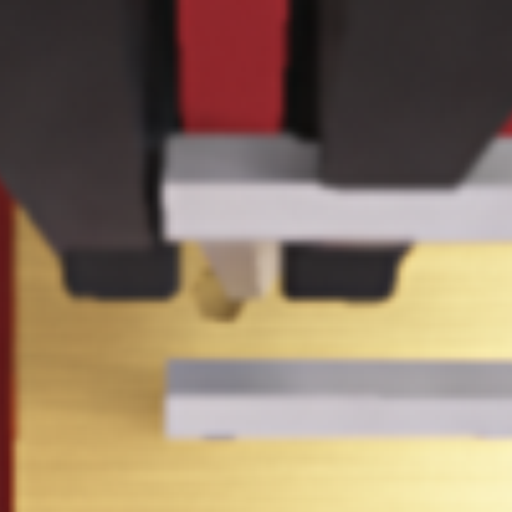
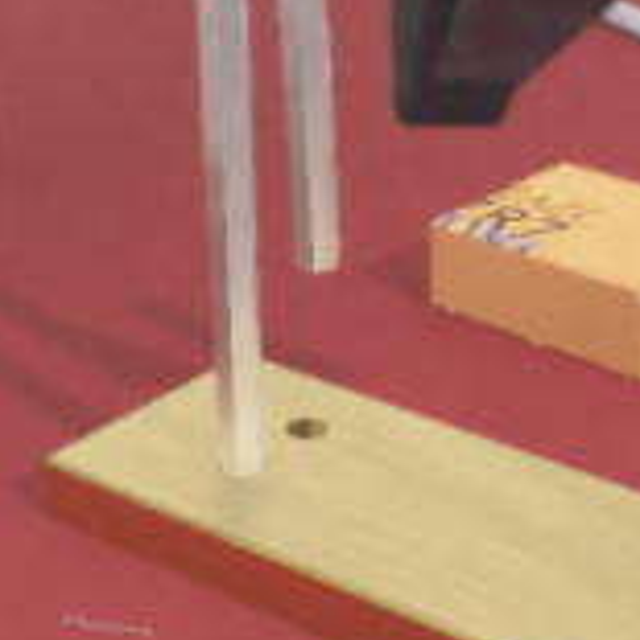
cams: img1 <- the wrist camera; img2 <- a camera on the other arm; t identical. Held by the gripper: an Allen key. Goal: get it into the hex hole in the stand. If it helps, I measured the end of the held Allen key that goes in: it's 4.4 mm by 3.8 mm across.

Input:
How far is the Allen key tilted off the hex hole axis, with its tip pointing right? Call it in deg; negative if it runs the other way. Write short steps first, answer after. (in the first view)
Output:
Tip at (246, 273)
50 mm back along its center line: (234, 227)
If it were straight, that would be at (254, 196)
The difference has a component of 19.5 px left
At about 20.6 px/mm, that's 19.5 / 20.6 = 0.9 mm
Its back end leans asin(0.9 / 50) = 1° that way, so its tip points right
=> 1
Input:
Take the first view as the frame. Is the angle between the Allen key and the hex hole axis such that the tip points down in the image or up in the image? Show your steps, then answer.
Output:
Tip at (246, 273)
50 mm back along its center line: (234, 227)
If it were straight, that would be at (254, 196)
The difference has a component of 30.7 px down in the image
At about 20.62 px/mm, that's 30.7 / 20.62 = 1.5 mm
Its back end leans asin(1.5 / 50) = 2° that way, so its tip points up in the image
=> Up
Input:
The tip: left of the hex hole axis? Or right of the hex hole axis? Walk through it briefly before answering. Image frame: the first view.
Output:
Tip at (246, 273), hex hole at (219, 294)
Gap along the axis ≈ 18.2 mm
Pushed straight in, it lands at (244, 290)
Its miss has a component of 24.6 px right
Scale that way ≈ 12.71 px/mm
Offset = 24.6 / 12.71 = 1.9 mm
=> Right
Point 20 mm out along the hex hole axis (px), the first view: (218, 276)
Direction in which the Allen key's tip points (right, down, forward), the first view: [0.01, -0.04, 1.00]
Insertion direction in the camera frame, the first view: [-0.01, -0.01, 1.00]
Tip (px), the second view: (318, 263)
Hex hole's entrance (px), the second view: (305, 428)
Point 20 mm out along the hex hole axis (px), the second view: (300, 242)
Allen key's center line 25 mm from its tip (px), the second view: (302, 11)
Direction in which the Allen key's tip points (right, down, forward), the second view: [0.08, 0.91, 0.41]
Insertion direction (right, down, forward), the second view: [0.05, 0.91, 0.40]
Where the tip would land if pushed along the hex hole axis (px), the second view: (323, 433)
